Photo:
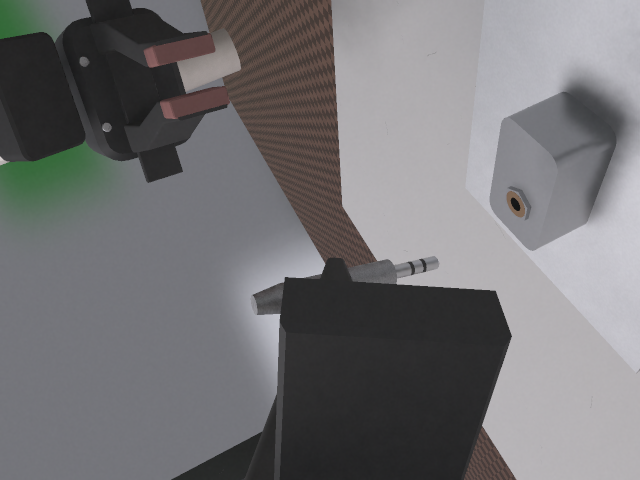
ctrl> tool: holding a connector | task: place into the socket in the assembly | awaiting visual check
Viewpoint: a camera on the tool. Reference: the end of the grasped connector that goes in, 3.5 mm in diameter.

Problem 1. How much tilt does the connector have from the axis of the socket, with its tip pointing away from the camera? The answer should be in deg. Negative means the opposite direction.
14

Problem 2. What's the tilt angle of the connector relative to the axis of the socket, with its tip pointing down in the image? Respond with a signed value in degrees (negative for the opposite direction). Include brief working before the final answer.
Tip at (436, 262)
30 mm back along its center line: (331, 286)
If it were straight, that would be at (333, 313)
The difference has a component of 24.8 px up in the image
At about 4.13 px/mm, that's 24.8 / 4.13 = 6.0 mm
Its tail end leans asin(6.0 / 30) = 12° that way, so its tip points down in the image
Answer: 12

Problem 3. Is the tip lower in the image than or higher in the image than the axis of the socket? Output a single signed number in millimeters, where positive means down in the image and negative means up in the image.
4.4

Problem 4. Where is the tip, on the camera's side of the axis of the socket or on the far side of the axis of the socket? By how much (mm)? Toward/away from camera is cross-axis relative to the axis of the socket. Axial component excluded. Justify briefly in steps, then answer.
Tip at (436, 262), socket at (515, 204)
Gap along the axis ≈ 29.5 mm
Pushed straight in, it lands at (530, 215)
Its miss has a component of 8.2 px towards the camera
Scale that way ≈ 1.85 px/mm
Offset = 8.2 / 1.85 = 4.4 mm
Answer: 4.4 mm to the camera's side
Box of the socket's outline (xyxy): [510, 197, 520, 211]
